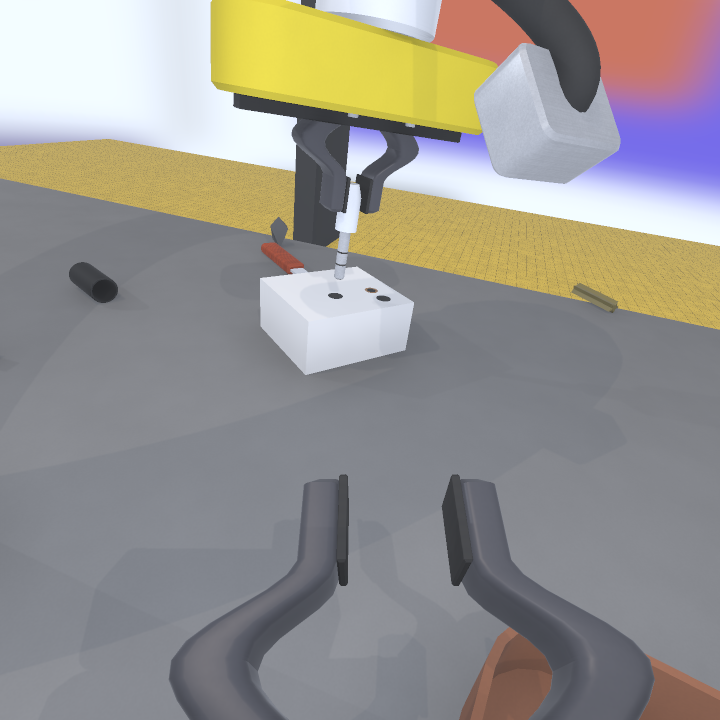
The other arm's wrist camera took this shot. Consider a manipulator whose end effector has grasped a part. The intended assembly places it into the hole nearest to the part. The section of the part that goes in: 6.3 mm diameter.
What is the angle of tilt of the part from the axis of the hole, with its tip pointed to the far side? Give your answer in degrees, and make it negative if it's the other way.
-1.7

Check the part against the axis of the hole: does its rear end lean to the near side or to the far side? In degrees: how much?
far side, 1.7 degrees

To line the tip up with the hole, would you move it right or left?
left

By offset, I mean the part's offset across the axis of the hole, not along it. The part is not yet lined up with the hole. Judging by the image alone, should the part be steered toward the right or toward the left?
Toward the left
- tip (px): [338, 278]
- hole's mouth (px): [335, 295]
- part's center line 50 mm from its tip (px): [350, 194]
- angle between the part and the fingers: 0.0 degrees
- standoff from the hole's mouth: 12 mm
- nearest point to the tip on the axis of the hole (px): [337, 277]
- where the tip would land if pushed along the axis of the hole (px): [337, 296]
